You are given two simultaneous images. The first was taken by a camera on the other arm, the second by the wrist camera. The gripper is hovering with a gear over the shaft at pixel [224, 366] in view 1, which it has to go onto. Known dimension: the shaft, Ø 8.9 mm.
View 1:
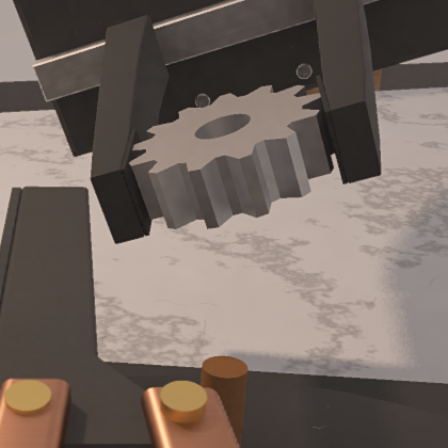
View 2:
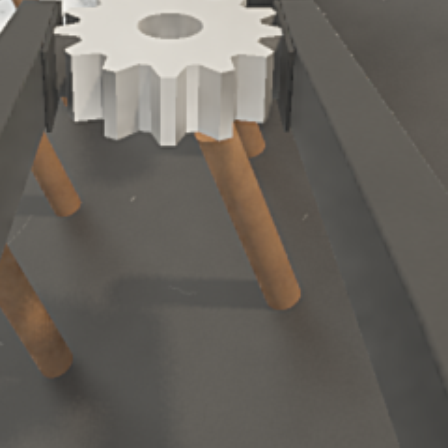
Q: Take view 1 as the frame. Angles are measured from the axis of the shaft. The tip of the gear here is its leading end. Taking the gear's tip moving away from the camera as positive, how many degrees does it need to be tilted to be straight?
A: -7.0°

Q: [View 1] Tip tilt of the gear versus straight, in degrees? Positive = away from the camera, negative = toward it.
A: +7.0°

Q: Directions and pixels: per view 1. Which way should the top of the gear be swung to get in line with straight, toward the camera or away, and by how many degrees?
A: Away from the camera, 7.0°

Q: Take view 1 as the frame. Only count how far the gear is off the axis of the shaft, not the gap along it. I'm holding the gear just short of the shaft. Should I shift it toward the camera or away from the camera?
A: I should shift it toward the camera.

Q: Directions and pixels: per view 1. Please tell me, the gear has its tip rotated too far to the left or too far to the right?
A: Too far to the right.

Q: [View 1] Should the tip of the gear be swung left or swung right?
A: It should be swung left.

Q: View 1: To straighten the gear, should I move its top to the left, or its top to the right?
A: Top to the right
